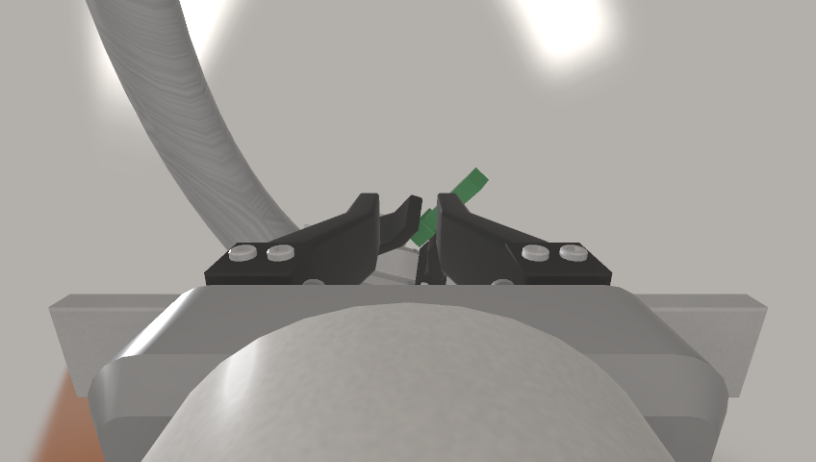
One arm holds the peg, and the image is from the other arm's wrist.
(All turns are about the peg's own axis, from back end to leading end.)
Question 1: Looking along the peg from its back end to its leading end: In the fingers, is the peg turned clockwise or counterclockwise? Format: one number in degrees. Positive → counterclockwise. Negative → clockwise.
29
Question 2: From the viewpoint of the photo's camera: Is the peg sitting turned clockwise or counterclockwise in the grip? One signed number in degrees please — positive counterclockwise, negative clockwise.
-29
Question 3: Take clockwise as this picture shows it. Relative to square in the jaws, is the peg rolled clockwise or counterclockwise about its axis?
Clockwise
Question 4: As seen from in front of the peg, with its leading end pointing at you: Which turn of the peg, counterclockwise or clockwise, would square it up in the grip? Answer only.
Counterclockwise
